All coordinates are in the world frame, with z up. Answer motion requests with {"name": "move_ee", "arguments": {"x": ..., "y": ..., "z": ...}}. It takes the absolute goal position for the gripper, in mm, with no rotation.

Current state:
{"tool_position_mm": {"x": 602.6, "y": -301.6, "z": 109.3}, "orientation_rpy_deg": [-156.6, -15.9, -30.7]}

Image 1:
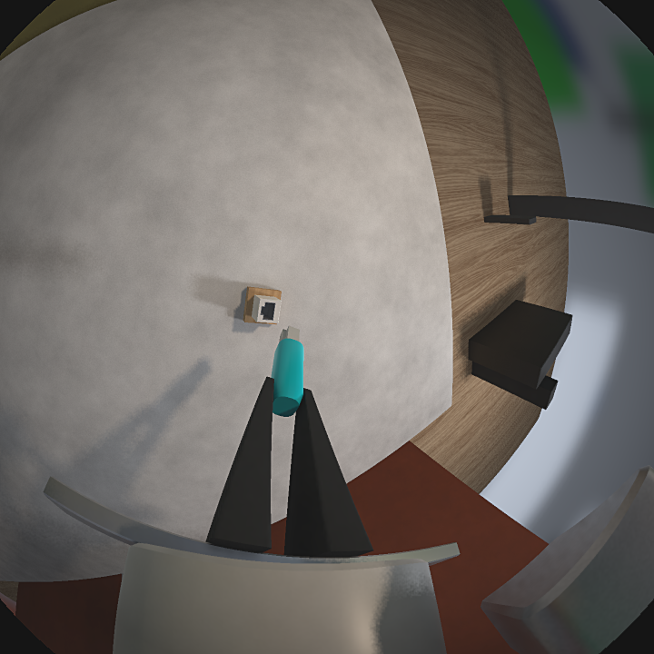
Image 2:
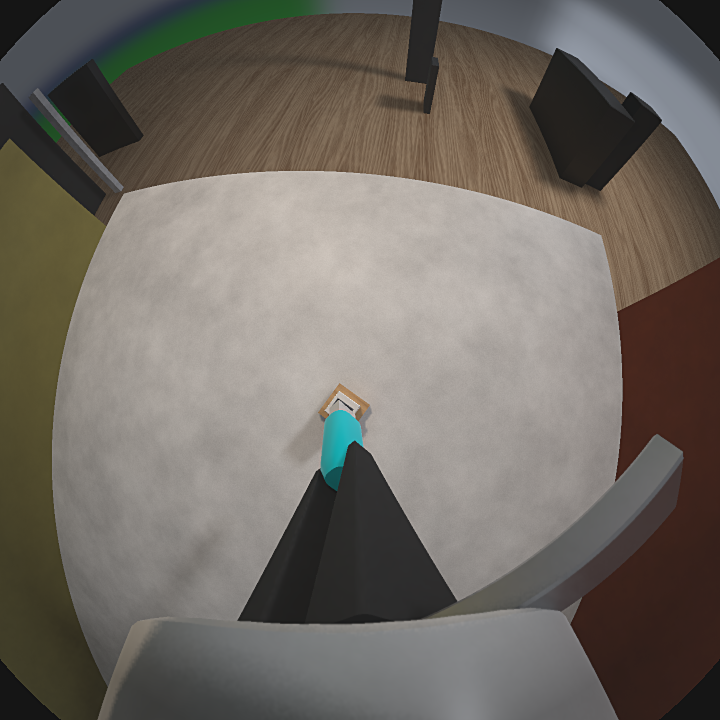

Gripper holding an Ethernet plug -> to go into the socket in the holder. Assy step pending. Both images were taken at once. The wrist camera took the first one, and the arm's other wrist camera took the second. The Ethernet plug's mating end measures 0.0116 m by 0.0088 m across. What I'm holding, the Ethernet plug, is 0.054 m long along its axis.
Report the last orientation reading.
[-156.6, -15.9, -30.7]
